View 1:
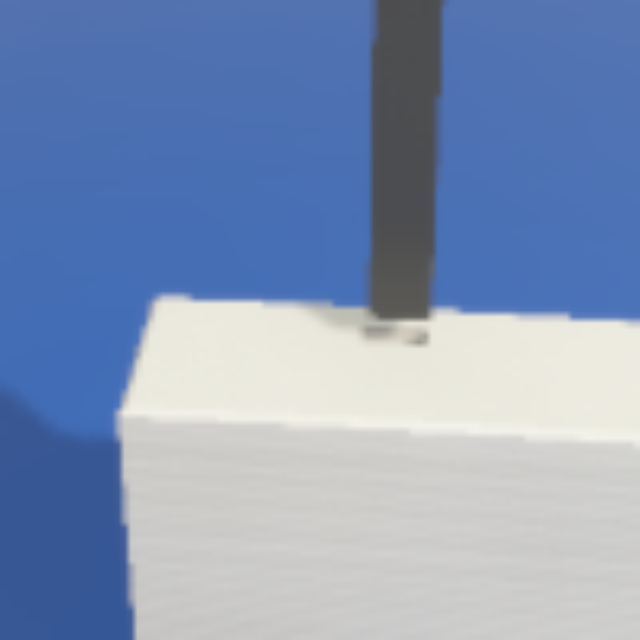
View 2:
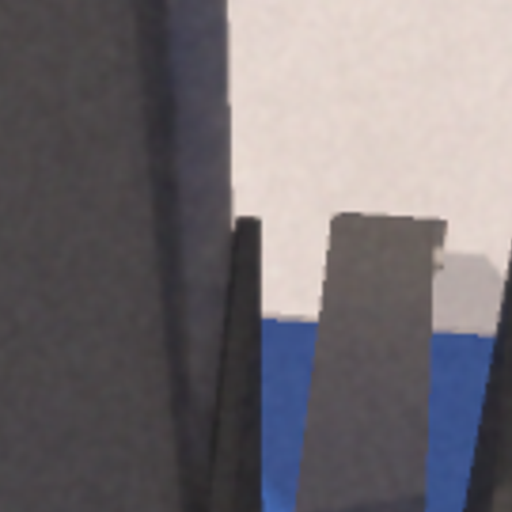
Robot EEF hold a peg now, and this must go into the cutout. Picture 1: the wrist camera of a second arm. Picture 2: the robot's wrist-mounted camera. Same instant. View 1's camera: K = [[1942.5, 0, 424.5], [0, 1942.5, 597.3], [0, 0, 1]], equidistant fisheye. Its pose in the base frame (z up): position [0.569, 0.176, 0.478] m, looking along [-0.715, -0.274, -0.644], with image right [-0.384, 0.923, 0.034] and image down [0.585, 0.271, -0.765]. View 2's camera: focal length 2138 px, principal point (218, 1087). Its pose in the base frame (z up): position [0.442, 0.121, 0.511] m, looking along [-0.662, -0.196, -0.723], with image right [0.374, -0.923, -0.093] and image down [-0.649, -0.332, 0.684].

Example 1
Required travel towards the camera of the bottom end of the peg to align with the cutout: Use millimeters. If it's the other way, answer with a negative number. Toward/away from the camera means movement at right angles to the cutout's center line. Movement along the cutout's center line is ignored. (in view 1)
-1.9
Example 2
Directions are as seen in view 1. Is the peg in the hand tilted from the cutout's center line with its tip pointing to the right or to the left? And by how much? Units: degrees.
0°
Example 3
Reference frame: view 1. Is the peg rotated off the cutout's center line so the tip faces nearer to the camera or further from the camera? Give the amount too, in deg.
0°
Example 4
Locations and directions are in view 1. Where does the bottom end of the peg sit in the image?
(400, 312)
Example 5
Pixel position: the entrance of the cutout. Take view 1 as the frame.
(394, 335)
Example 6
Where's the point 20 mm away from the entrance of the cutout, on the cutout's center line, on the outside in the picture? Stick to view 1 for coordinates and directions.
(398, 192)
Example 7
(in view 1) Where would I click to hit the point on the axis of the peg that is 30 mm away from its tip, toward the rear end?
(406, 89)
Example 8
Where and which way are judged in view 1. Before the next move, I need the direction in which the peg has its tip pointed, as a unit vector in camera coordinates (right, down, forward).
[-0.03, 0.76, 0.65]
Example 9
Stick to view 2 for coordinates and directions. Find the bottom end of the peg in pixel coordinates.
(381, 239)
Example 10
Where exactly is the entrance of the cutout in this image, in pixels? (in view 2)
(391, 241)
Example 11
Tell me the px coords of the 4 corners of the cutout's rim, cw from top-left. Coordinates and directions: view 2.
(339, 211), (448, 219), (442, 271), (335, 263)
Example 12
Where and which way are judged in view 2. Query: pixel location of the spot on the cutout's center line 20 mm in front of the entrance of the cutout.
(381, 357)
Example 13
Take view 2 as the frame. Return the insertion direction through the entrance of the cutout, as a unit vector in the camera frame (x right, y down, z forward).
[0.09, -0.68, 0.72]
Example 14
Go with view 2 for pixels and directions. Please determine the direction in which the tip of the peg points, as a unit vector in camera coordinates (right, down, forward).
[0.09, -0.68, 0.73]
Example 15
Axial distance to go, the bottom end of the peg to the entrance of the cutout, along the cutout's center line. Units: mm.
4.6 mm
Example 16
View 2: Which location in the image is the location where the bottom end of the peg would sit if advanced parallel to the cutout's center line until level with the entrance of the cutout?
(383, 215)
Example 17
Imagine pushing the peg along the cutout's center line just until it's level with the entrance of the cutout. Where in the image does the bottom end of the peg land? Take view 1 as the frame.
(399, 343)
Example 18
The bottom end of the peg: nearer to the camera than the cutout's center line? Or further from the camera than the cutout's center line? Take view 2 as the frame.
Nearer
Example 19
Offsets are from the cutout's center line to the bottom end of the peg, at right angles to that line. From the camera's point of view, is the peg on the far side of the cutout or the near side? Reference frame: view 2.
The near side
